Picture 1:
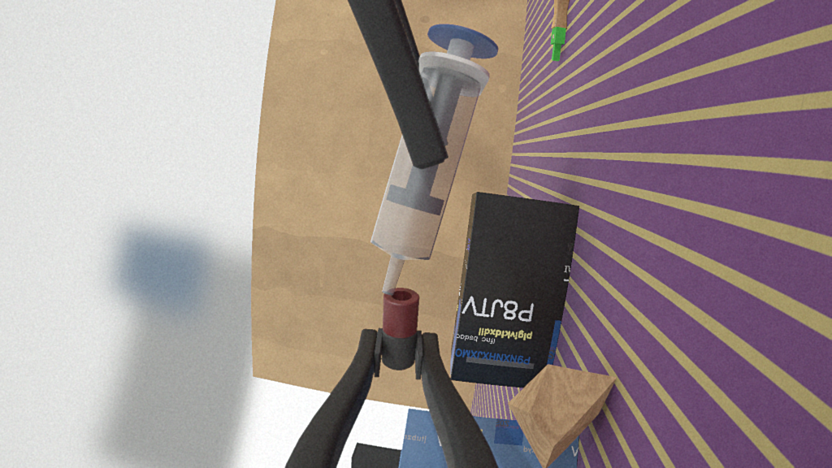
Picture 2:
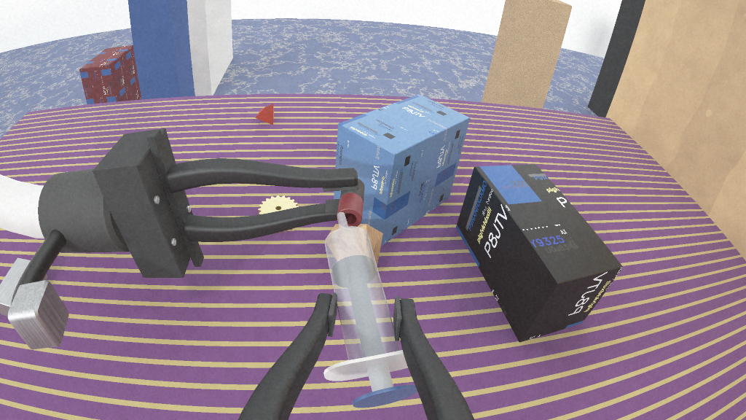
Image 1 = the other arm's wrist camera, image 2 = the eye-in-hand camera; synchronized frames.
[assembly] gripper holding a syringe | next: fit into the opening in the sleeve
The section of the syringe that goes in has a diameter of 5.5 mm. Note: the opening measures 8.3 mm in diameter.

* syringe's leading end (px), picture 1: [387, 293]
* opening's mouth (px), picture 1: [401, 295]
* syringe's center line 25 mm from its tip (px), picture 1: [405, 231]
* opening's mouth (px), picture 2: [349, 218]
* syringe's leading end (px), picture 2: [340, 214]
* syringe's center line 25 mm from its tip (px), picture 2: [349, 251]
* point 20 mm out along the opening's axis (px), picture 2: [346, 242]
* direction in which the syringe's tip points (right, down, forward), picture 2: [-0.22, -0.76, 0.61]
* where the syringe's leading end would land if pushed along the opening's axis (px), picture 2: [341, 211]
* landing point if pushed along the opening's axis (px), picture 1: [387, 299]
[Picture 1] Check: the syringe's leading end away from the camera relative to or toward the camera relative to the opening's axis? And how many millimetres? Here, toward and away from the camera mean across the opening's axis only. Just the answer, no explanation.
4 mm toward
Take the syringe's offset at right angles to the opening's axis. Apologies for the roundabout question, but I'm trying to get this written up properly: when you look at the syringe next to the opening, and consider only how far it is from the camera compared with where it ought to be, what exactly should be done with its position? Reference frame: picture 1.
Move it farther from the camera
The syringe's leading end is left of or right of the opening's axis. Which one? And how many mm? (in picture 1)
5 mm left
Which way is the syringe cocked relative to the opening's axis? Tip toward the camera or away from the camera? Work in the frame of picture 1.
toward
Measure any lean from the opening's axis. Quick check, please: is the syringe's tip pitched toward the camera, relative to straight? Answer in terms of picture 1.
Yes
